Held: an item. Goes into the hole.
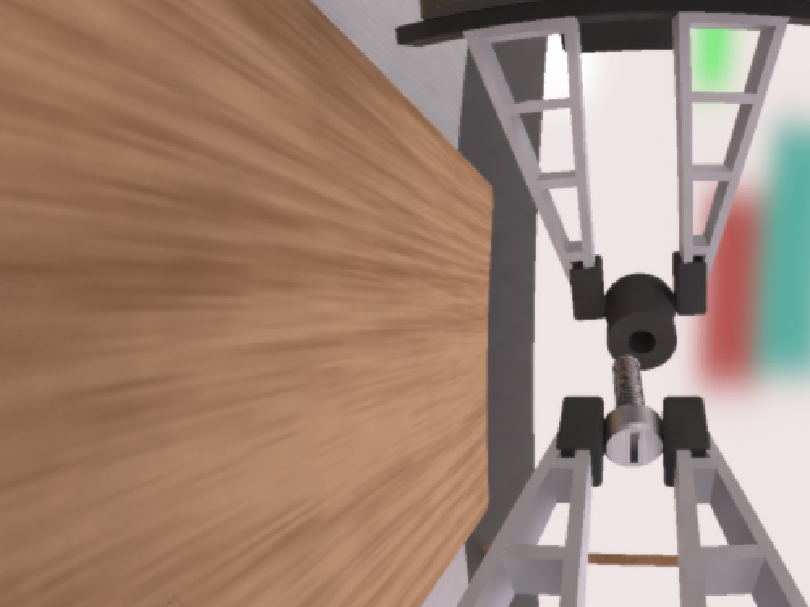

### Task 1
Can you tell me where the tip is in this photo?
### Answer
[625, 365]
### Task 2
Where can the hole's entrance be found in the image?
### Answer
[642, 342]
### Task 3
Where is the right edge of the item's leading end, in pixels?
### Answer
[639, 364]
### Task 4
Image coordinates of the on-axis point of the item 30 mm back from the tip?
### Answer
[633, 438]
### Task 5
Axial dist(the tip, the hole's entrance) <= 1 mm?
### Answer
No
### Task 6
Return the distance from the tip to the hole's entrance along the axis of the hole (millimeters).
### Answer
19.2 mm
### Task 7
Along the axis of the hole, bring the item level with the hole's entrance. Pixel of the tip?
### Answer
[624, 330]
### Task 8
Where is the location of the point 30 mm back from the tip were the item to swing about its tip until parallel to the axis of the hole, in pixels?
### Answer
[627, 438]
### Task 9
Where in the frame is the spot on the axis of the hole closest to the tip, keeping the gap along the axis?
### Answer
[644, 378]
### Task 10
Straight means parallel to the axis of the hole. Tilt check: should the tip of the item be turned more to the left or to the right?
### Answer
right
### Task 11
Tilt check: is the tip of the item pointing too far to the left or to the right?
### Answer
left
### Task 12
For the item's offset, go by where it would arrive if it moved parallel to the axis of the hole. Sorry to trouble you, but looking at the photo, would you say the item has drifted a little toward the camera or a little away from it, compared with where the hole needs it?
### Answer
toward
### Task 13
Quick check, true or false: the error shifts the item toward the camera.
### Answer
True
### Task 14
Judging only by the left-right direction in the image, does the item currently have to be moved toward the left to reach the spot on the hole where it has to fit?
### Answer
No
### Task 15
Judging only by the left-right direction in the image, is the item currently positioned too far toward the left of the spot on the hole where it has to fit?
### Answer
Yes
